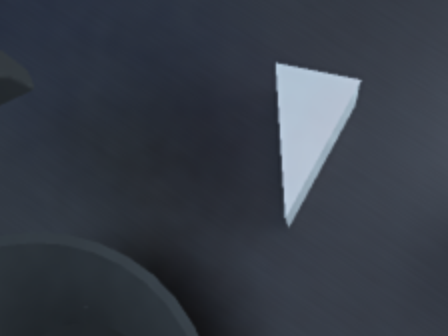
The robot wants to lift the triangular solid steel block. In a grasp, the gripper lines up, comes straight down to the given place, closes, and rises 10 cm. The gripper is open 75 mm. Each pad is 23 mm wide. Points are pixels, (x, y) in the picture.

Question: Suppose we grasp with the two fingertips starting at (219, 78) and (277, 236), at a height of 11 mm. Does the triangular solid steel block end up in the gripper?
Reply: Yes.
